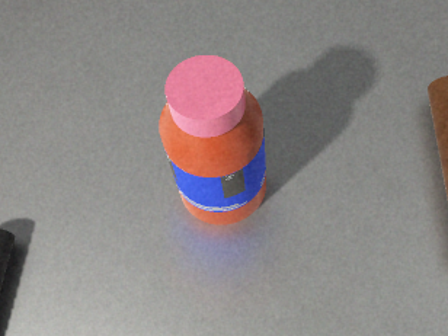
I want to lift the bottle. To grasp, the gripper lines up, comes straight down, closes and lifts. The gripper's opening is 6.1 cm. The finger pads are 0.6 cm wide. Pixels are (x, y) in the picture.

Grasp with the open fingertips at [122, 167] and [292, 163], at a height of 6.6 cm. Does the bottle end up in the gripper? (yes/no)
no
